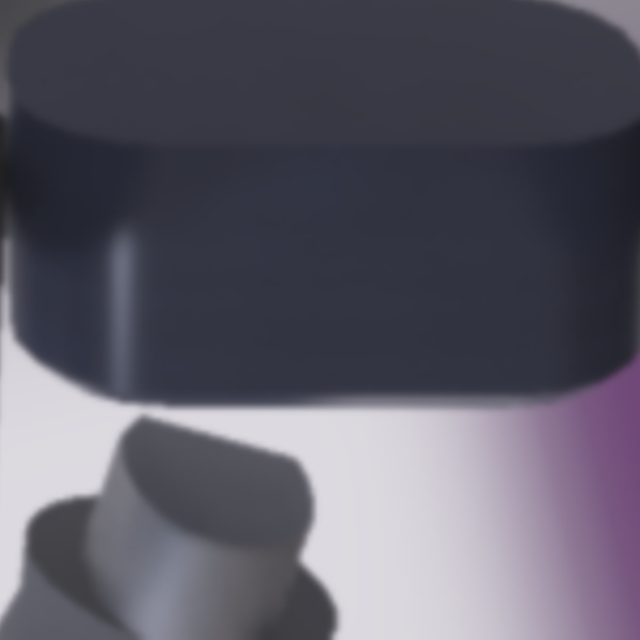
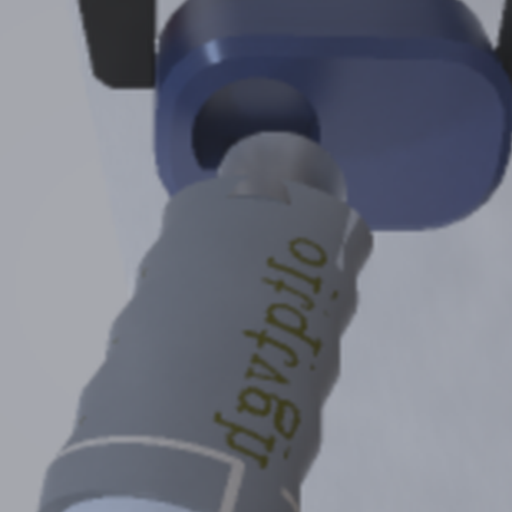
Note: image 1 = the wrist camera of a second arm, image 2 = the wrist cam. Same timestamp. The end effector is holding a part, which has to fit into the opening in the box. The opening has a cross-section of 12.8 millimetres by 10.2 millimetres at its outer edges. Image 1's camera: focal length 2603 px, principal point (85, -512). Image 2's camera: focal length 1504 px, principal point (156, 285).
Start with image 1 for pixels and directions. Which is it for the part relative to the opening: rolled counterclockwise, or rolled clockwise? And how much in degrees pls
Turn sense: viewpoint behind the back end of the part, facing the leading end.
counterclockwise, 3°

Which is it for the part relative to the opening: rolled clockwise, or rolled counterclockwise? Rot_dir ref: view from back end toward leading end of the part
counterclockwise

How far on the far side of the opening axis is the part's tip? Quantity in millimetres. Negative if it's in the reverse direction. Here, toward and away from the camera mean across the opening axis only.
0.4

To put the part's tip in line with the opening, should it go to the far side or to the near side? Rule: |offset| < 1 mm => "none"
none

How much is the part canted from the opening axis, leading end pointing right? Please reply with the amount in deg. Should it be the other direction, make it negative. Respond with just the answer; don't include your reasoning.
15

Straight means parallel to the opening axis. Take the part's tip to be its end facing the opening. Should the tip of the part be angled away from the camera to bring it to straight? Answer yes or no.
yes

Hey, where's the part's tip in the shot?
(217, 472)

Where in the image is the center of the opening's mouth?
(183, 327)

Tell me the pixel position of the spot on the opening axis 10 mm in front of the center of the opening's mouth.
(182, 486)

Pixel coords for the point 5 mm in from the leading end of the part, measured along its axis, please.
(194, 539)

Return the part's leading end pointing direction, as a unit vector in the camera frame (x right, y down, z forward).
[0.26, -0.91, -0.32]

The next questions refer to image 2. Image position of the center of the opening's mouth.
(255, 137)

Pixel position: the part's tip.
(283, 184)

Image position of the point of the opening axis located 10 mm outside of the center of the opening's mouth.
(261, 184)

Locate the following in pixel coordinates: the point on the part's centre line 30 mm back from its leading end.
(207, 397)

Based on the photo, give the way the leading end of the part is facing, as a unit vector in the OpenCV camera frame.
[0.26, -0.61, 0.75]

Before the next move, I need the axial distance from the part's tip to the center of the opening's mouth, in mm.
9.3 mm

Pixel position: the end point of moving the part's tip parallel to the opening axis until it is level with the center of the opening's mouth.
(276, 140)

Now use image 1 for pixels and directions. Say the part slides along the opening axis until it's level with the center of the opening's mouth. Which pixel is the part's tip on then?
(219, 325)
